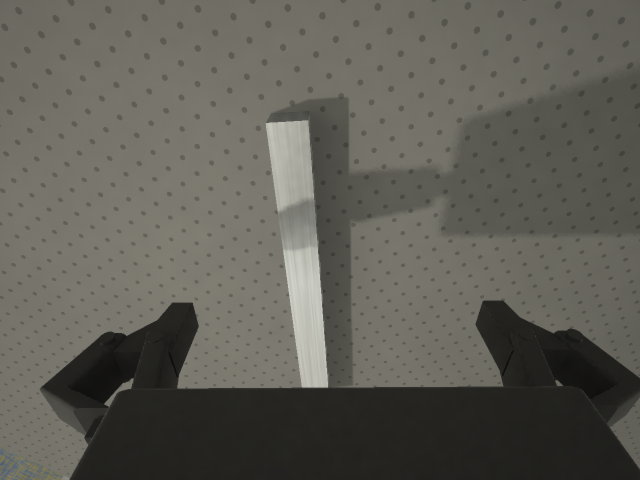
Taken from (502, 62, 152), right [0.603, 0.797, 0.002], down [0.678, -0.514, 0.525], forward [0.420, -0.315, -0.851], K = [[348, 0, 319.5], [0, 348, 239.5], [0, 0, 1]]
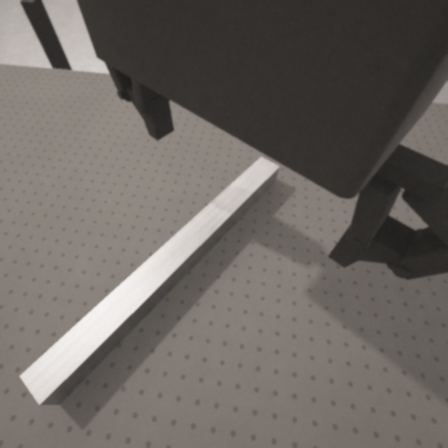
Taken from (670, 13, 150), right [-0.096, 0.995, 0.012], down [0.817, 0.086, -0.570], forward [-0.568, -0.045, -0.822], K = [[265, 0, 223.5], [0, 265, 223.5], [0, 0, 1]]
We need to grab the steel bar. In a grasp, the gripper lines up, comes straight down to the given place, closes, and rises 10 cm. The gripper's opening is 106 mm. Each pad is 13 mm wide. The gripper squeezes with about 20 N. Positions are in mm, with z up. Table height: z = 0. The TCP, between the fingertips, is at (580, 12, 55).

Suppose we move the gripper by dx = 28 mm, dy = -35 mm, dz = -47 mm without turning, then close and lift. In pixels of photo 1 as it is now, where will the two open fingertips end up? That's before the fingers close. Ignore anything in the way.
(215, 313) and (406, 312)

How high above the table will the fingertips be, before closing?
8 mm

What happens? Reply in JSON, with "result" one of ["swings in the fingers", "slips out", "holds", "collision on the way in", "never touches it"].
{"result": "holds"}

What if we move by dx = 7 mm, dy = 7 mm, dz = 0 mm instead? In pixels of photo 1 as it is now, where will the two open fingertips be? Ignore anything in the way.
(223, 317) and (504, 315)

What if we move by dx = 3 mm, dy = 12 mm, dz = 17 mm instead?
(211, 339) and (536, 337)
